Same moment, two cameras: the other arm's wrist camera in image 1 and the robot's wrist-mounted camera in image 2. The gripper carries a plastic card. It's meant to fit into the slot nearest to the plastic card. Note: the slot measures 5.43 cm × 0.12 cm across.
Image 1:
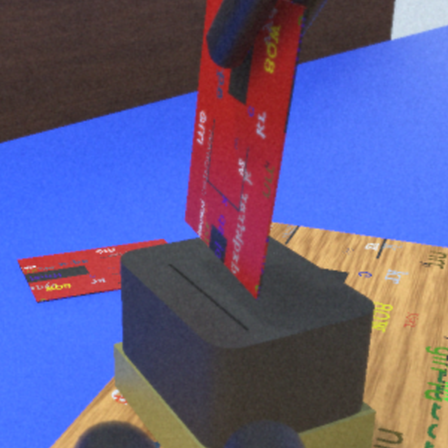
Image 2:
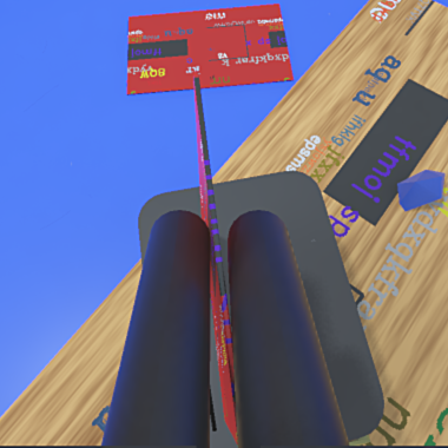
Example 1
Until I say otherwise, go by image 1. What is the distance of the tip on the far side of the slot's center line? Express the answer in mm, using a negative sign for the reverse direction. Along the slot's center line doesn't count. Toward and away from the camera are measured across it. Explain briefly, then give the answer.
Image 1: tip at (218, 256), slot at (205, 294)
Image 2: tip at (213, 309), slot at (199, 326)
Let g be the gap along the axis, d the offset away from image 1's camera, and s the offset to the right in image 1
s ≈ 4.0 mm
In image 1 it looks 12.5 mm out along the axis: 0.89 g + 0.45 d = 12.5
In image 2 it looks 2.9 mm out along the axis: 0.23 g + 0.76 d - 0.61 s = 2.9
Solving: g = 12.4 mm, d = 3.3 mm
Answer: +3.3

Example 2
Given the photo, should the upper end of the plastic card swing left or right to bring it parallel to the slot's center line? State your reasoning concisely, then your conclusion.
Tip at (218, 256)
50 mm back along its center line: (237, 111)
If it were straight, that would be at (222, 105)
The difference has a component of 14.7 px right
At about 3.33 px/mm, that's 14.7 / 3.33 = 4.4 mm
Its upper end leans asin(4.4 / 50) = 5° that way, so its tip points left
Answer: left

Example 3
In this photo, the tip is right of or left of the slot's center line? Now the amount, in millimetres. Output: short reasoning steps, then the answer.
Tip at (218, 256), slot at (205, 294)
Gap along the axis ≈ 12.3 mm
Pushed straight in, it lands at (217, 290)
Its miss has a component of 11.9 px right
Scale that way ≈ 2.99 px/mm
Offset = 11.9 / 2.99 = 4.0 mm
Answer: 4.0 mm right

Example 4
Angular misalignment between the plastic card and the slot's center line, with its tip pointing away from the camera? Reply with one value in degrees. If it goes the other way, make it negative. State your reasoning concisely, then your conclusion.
Tip at (218, 256)
50 mm back along its center line: (237, 111)
If it were straight, that would be at (222, 105)
The difference has a component of 3.5 px closer to the camera
At about 0.77 px/mm, that's 3.5 / 0.77 = 4.5 mm
Its upper end leans asin(4.5 / 50) = 5° that way, so its tip points farther from the camera
Answer: +5

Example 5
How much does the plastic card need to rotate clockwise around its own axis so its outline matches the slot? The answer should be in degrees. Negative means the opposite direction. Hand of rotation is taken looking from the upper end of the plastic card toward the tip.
-3

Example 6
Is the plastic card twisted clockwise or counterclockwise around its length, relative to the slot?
clockwise

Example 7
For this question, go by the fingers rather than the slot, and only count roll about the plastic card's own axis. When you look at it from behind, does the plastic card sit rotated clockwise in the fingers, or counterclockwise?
counterclockwise

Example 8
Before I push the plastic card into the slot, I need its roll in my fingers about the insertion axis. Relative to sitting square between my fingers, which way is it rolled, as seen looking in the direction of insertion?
Counterclockwise
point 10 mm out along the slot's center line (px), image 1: (206, 267)
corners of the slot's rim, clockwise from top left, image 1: (169, 265), (172, 265), (248, 328), (244, 329)
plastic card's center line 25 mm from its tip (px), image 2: (213, 295)
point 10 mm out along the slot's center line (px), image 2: (196, 318)
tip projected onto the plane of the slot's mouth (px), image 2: (215, 320)
